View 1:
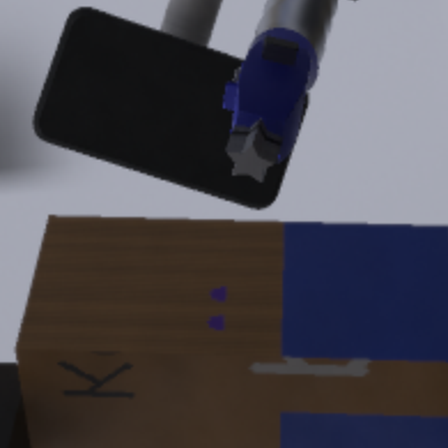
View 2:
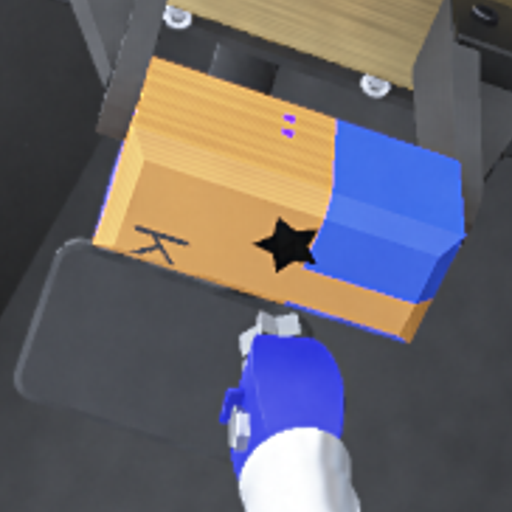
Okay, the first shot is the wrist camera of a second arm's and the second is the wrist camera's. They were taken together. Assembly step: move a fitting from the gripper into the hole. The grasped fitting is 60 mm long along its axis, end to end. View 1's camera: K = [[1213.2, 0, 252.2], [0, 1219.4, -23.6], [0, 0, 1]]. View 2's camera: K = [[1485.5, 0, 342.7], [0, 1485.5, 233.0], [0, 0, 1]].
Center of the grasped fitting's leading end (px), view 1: (249, 163)
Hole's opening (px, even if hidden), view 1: (259, 273)
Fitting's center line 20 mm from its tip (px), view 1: (282, 65)
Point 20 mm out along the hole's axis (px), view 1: (264, 148)
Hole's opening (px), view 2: (288, 245)
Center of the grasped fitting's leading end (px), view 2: (272, 330)
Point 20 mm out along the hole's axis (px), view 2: (278, 354)
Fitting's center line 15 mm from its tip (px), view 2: (288, 437)
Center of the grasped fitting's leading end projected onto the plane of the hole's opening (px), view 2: (283, 214)
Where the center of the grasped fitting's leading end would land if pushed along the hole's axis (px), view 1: (241, 298)
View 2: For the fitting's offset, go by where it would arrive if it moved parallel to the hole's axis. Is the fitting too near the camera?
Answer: Yes
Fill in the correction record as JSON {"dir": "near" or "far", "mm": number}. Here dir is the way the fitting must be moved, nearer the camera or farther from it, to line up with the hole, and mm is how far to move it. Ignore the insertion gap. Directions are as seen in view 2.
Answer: {"dir": "far", "mm": 4.3}
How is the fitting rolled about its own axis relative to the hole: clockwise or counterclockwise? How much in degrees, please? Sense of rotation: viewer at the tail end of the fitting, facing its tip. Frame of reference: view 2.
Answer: 7.0° counterclockwise
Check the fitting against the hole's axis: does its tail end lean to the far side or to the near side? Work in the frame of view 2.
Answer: Far side
